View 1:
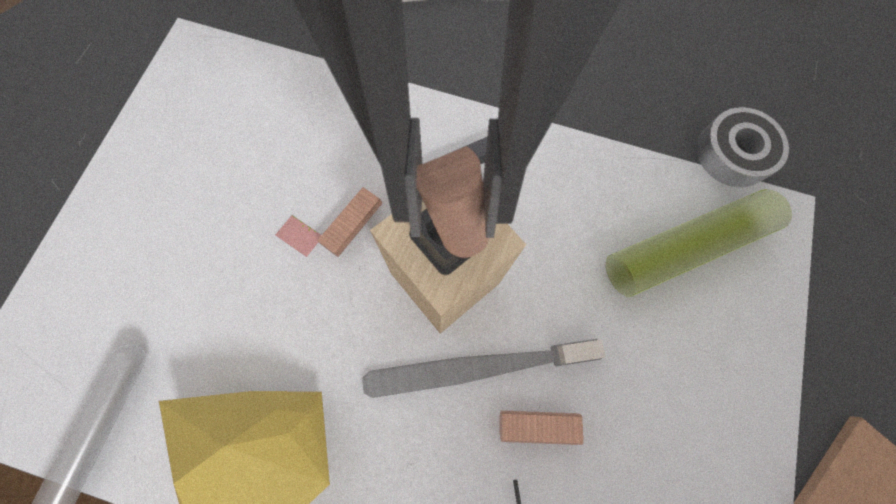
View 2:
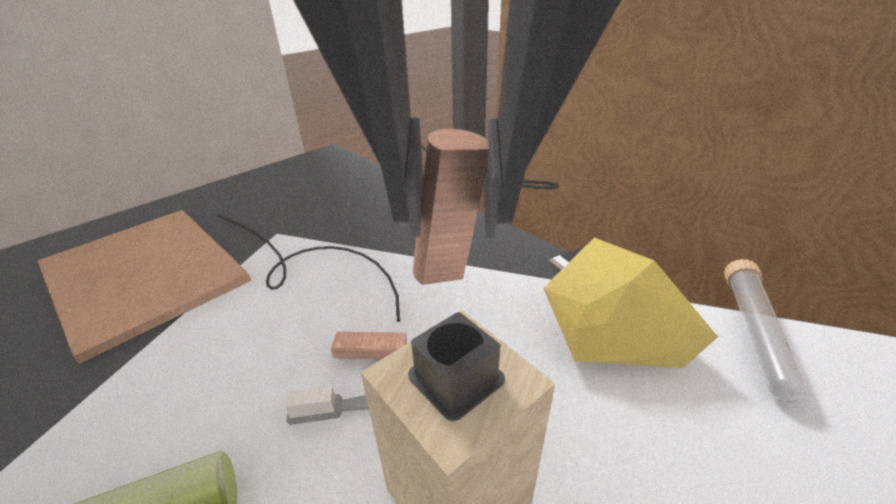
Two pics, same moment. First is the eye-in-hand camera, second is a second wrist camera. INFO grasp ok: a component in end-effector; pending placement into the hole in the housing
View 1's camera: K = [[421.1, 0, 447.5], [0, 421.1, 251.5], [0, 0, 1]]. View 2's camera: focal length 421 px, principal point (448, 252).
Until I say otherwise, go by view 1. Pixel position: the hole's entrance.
(449, 223)
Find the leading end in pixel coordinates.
(465, 234)
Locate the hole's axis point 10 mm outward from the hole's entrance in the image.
(450, 213)
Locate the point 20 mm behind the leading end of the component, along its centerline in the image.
(457, 208)
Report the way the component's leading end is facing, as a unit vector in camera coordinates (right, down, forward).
[0.14, 0.30, 0.94]
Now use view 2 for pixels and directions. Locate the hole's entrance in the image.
(455, 343)
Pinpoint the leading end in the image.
(438, 272)
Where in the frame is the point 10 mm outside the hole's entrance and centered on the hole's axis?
(455, 318)
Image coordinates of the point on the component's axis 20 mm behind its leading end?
(448, 213)
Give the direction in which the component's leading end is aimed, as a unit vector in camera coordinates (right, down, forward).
[-0.14, 0.79, 0.60]
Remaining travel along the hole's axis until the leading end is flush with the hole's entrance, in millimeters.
18.6 mm
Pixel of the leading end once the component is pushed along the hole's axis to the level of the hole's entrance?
(440, 319)
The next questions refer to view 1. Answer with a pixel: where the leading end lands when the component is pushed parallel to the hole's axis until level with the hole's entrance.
(462, 251)
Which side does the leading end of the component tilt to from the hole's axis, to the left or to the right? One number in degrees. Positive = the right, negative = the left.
+9.5
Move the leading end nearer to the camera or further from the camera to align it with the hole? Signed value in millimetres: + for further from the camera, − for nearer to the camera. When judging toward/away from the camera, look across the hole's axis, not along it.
+9.3
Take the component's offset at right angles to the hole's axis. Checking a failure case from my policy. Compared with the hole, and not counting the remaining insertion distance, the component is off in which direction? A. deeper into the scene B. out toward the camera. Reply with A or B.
B
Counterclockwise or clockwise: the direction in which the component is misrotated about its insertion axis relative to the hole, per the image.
clockwise
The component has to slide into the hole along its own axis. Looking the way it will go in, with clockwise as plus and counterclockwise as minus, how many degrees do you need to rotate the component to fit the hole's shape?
-19.6°
